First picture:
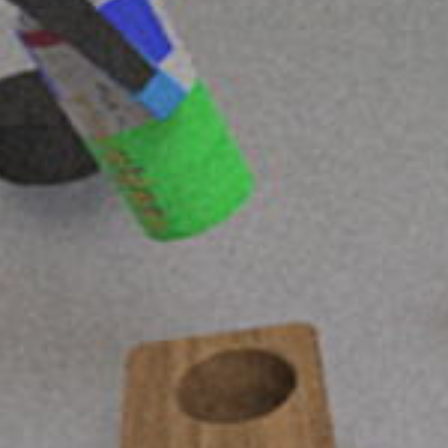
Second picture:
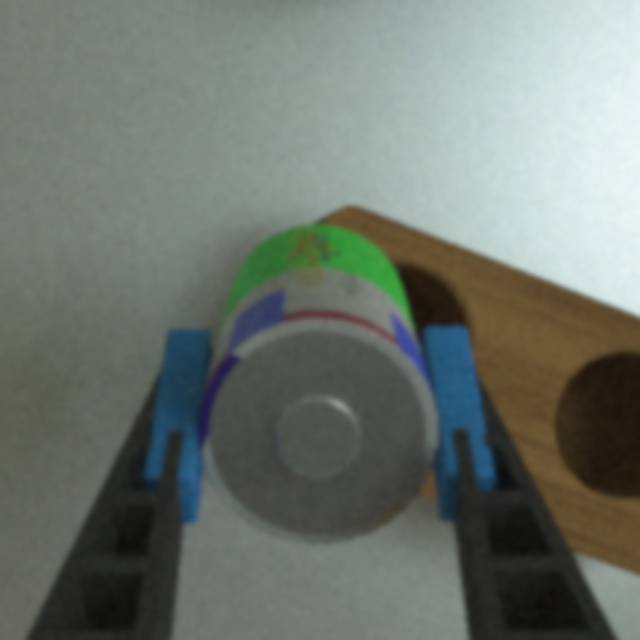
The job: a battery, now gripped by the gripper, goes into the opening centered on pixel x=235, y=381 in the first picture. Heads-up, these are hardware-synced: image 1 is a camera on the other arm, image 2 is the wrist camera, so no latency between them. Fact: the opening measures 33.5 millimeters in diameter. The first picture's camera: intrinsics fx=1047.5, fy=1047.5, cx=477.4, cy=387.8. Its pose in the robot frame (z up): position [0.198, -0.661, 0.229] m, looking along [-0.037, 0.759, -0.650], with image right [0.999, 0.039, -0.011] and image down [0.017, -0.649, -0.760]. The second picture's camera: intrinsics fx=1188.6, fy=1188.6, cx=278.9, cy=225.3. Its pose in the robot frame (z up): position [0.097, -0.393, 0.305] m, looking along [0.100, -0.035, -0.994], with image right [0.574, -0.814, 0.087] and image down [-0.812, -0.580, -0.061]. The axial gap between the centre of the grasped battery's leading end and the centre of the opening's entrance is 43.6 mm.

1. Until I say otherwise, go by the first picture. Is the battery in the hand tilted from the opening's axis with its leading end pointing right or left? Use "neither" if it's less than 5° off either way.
Right
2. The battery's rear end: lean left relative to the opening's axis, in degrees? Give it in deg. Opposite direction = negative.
17
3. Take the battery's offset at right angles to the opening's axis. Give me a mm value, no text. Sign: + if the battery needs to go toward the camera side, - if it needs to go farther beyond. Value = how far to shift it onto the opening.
24
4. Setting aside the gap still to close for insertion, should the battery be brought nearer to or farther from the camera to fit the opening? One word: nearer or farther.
nearer
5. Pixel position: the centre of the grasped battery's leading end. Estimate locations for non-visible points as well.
[198, 203]
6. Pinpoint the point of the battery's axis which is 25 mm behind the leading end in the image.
[152, 124]
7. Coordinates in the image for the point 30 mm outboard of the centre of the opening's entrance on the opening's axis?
[217, 294]
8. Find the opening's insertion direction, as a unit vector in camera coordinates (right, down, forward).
[0.01, 0.76, 0.65]
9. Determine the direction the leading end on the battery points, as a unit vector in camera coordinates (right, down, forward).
[0.30, 0.69, 0.66]
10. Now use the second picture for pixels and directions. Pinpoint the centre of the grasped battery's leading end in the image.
[316, 310]
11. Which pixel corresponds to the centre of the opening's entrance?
[396, 337]
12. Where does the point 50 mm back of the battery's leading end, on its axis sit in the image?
[317, 406]
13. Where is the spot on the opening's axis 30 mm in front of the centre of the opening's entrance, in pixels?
[424, 342]
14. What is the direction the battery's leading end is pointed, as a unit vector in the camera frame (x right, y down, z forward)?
[0.03, -0.21, 0.98]
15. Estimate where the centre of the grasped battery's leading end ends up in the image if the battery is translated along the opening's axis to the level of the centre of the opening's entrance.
[293, 308]
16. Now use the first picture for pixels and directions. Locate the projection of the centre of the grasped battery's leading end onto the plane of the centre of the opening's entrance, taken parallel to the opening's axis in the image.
[225, 331]
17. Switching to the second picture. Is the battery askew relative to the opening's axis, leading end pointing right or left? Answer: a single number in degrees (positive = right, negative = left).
6
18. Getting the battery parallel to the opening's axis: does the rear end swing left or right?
Right
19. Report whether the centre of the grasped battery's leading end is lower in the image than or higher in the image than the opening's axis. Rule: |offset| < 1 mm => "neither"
Higher
